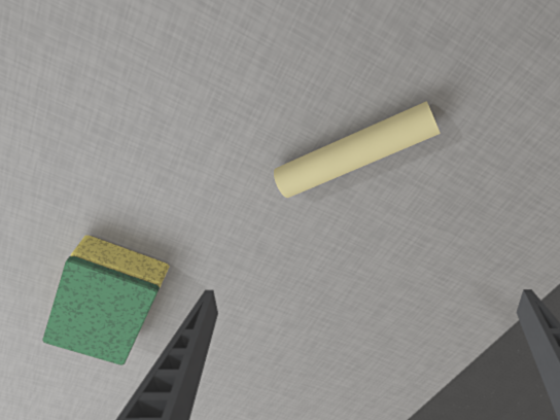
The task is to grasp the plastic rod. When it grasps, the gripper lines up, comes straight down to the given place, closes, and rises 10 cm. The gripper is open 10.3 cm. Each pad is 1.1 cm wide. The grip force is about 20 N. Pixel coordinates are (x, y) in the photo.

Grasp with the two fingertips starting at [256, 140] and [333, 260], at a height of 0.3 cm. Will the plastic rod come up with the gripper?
No.
